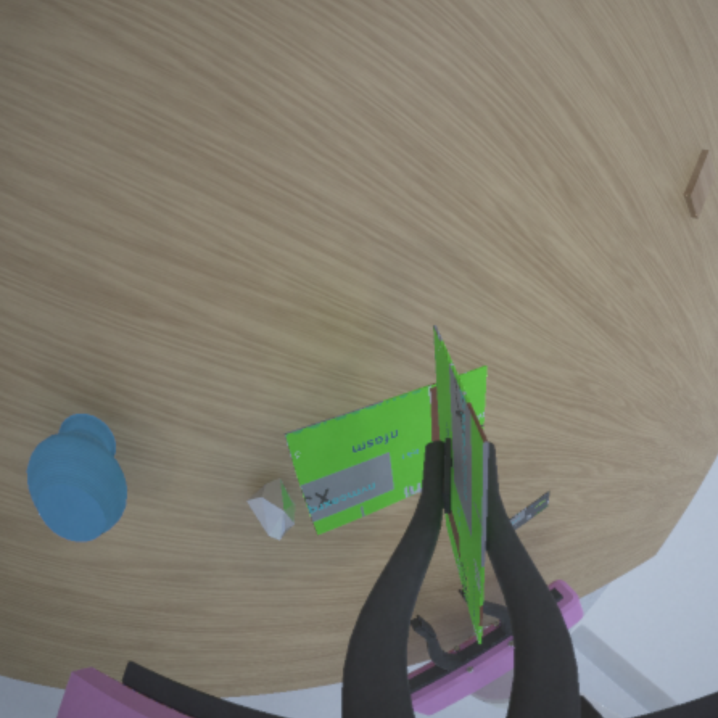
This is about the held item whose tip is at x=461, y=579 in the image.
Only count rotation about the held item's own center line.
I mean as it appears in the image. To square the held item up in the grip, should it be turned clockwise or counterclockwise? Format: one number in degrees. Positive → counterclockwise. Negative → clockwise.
-12.3
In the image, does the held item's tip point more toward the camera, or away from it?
away
